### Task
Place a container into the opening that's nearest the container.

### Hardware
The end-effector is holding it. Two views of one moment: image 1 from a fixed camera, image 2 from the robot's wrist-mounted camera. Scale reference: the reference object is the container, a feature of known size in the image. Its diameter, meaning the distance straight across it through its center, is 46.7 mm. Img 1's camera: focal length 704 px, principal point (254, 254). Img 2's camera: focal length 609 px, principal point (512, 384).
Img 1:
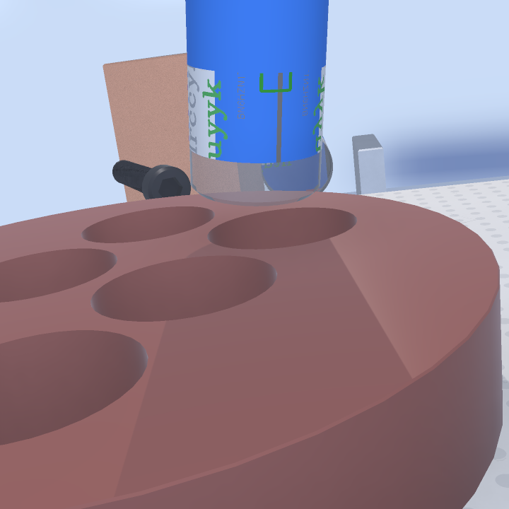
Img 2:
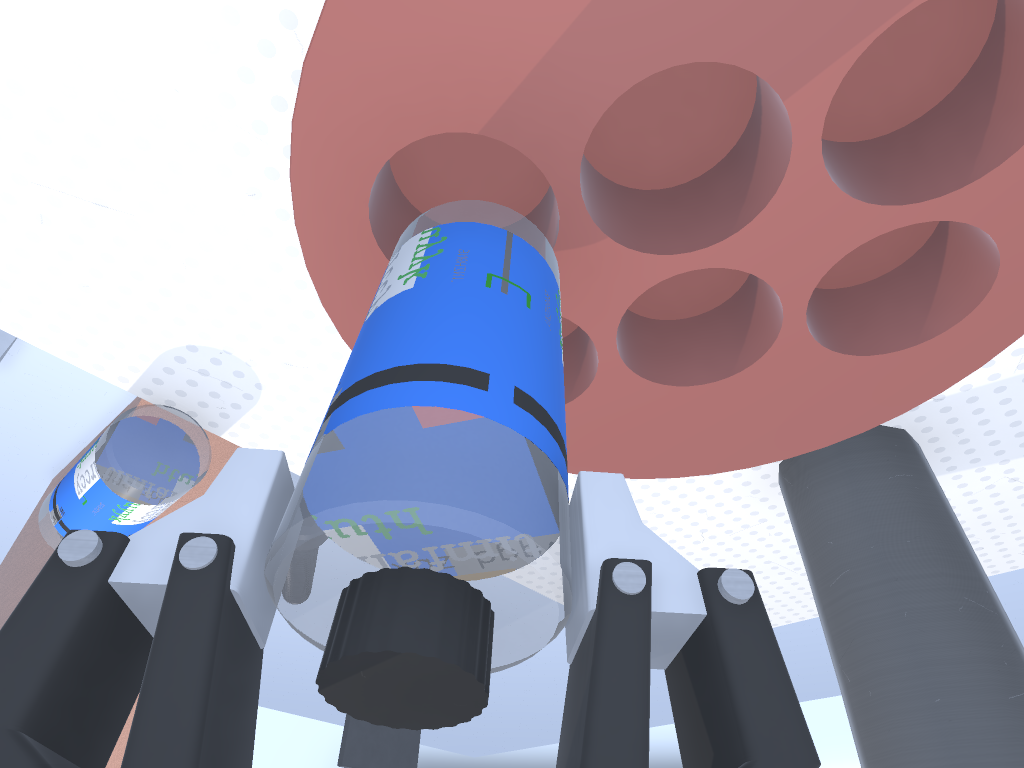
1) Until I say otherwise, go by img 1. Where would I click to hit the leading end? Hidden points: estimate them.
(255, 187)

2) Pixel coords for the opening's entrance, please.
(281, 226)

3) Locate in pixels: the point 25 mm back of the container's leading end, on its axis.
(255, 118)

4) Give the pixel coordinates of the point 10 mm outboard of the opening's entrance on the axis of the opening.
(278, 199)

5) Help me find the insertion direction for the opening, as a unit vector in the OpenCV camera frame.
[0.12, 0.95, 0.29]

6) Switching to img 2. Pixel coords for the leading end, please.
(476, 277)

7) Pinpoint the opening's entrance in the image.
(464, 224)

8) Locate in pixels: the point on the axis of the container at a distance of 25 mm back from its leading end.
(467, 327)

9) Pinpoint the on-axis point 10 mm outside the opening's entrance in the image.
(461, 245)

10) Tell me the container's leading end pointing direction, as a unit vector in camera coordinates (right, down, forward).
[0.04, -0.63, 0.78]

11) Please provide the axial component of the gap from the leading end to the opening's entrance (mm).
15.0

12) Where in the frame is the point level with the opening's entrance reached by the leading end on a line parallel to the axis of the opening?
(478, 245)

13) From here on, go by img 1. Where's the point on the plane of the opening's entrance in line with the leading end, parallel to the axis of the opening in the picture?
(260, 227)

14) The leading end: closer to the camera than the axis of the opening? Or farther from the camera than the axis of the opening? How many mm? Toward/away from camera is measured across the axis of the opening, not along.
2.6 mm farther

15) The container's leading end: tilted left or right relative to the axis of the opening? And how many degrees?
7° left

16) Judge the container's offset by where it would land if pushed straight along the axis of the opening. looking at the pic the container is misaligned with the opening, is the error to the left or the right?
to the left

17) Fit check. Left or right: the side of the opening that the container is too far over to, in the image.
Left

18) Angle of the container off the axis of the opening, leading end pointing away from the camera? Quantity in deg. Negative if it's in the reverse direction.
6

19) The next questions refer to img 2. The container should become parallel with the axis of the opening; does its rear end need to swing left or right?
right

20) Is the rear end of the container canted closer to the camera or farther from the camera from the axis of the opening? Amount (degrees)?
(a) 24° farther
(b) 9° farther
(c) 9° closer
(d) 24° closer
c

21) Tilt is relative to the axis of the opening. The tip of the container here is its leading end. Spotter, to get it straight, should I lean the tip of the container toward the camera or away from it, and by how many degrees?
Toward the camera, 9°
